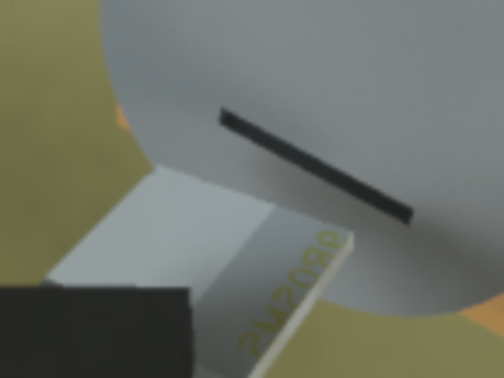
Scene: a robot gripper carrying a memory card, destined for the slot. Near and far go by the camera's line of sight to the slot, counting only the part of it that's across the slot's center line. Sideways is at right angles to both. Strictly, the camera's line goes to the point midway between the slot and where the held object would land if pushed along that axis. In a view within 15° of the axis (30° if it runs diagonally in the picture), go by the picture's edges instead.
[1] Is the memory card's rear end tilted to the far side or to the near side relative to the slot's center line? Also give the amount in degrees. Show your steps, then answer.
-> If it were straight, the memory card would be seen about 52° from end-on
It's seen about 53° from end-on
Its rear end leans 53 - 52 = 1° to the far side, so its leading end points to the near side
So: far side, 1°

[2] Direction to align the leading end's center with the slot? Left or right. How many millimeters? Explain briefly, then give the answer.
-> Leading end at (253, 203), slot at (312, 165)
Gap along the axis ≈ 8.5 mm
Pushed straight in, it lands at (293, 157)
Its miss has a component of 20.2 px left
Scale that way ≈ 9.06 px/mm
Offset = 20.2 / 9.06 = 2.2 mm
So: right, 2.2 mm

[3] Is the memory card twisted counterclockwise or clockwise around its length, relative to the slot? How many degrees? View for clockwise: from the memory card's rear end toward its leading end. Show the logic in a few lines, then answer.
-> Across its leading end, its midline runs from (160, 171) to (354, 238)
Matched to the slot, that would run from (159, 151) to (352, 257)
So it's rolled about 14° counterclockwise
So: counterclockwise, 14°
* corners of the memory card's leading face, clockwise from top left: (158, 163), (354, 230), (354, 245), (161, 178)
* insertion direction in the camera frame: [0.47, -0.51, 0.72]
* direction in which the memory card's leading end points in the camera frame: [0.47, -0.53, 0.70]
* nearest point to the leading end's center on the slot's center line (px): (273, 212)
